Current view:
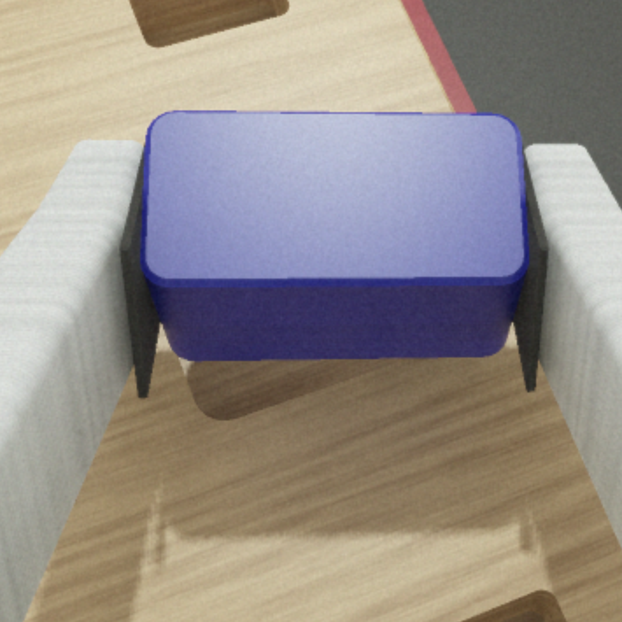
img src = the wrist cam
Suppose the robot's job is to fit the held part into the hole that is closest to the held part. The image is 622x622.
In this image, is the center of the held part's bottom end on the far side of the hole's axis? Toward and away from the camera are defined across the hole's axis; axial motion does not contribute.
no
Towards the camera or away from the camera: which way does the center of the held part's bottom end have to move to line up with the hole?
away
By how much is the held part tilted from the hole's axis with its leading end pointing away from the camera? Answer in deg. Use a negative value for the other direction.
4
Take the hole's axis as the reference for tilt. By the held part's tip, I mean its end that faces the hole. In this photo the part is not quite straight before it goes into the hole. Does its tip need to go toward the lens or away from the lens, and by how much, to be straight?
Toward the lens, 4°
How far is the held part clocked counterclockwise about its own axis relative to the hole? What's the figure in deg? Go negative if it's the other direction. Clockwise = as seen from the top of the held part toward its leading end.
-20
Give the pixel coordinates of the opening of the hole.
(335, 299)
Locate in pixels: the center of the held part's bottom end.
(340, 281)
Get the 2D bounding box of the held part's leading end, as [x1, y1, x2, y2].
[173, 210, 502, 358]
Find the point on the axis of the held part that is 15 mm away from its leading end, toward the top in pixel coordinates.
(338, 233)
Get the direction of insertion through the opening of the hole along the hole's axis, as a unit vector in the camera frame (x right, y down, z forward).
[-0.12, 0.41, 0.90]
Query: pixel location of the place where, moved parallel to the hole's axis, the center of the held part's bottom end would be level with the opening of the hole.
(340, 311)
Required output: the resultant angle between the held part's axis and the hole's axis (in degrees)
4
